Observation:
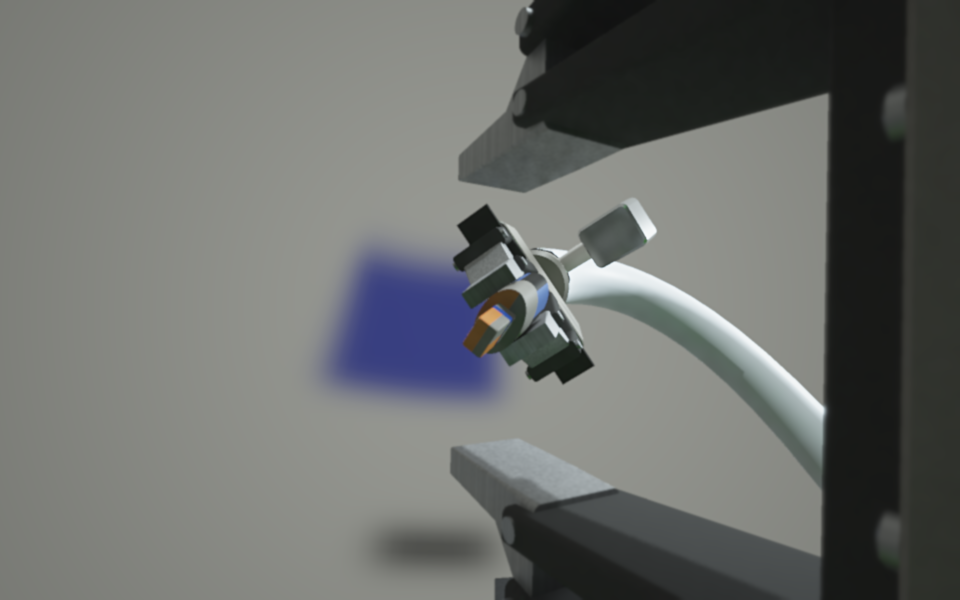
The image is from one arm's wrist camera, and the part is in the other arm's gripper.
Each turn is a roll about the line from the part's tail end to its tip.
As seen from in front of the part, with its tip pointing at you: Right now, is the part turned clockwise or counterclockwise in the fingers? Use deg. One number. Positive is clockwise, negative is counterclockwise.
-21
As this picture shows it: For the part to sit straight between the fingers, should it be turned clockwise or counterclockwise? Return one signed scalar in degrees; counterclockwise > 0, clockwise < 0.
-21
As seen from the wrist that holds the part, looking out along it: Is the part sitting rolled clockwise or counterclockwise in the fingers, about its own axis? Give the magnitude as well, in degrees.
clockwise, 21 deg
